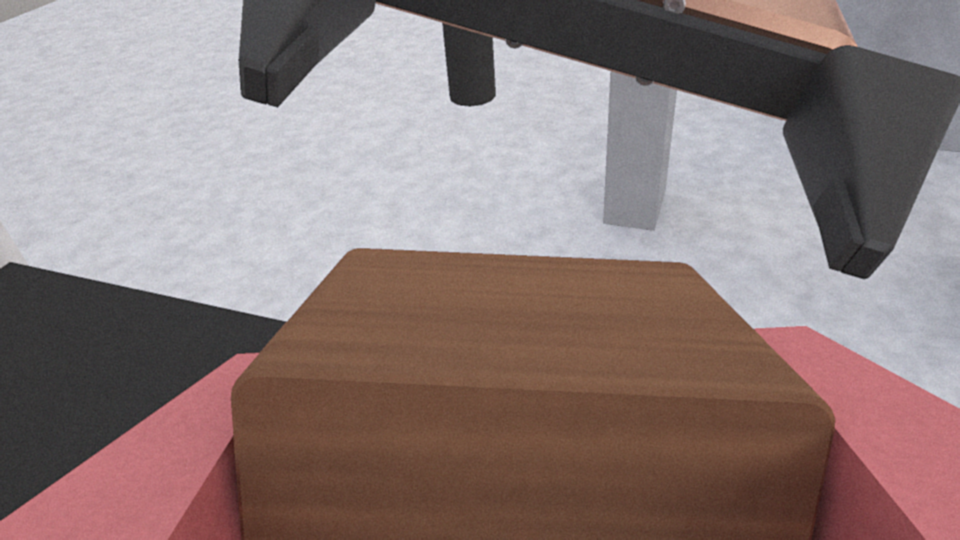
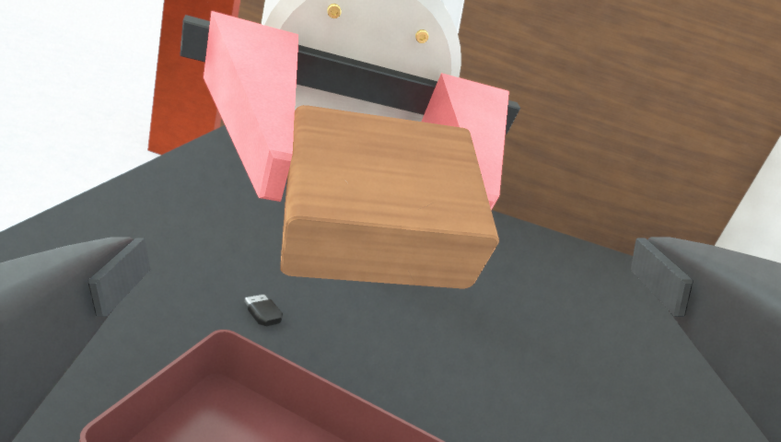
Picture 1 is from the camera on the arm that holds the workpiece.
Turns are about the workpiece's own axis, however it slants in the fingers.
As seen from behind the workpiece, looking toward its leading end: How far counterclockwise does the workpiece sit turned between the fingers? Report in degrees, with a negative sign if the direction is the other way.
-6
